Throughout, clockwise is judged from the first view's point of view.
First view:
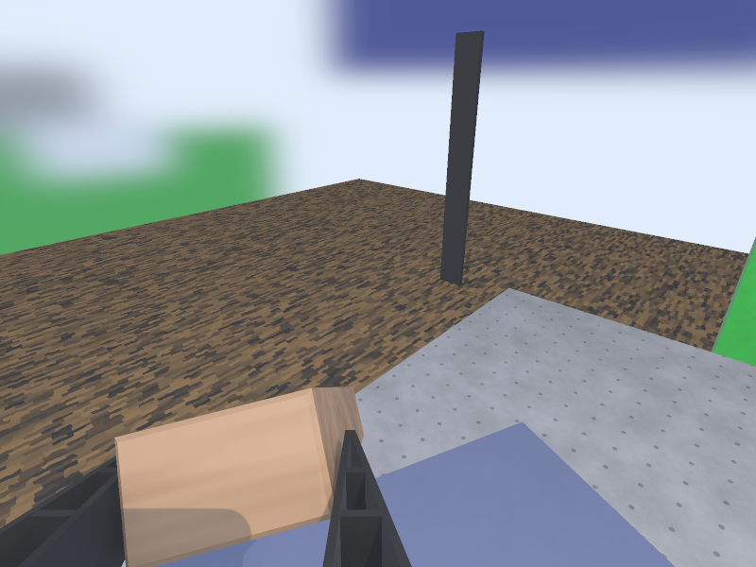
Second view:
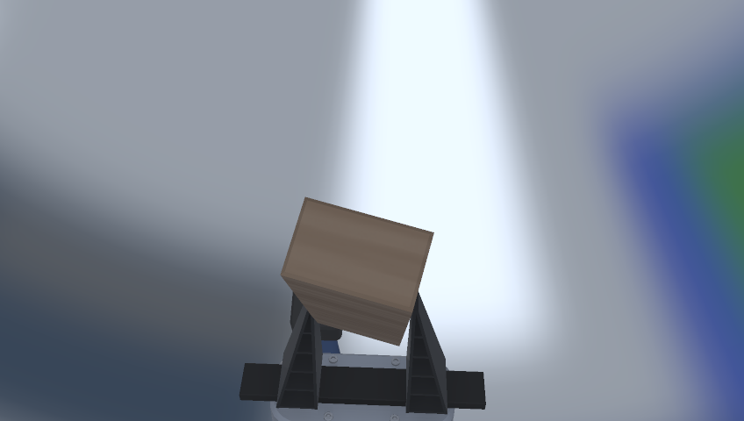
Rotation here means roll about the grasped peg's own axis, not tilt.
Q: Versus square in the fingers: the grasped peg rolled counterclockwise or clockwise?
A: Counterclockwise
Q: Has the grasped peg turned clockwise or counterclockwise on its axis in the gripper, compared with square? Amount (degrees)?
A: 14 deg counterclockwise
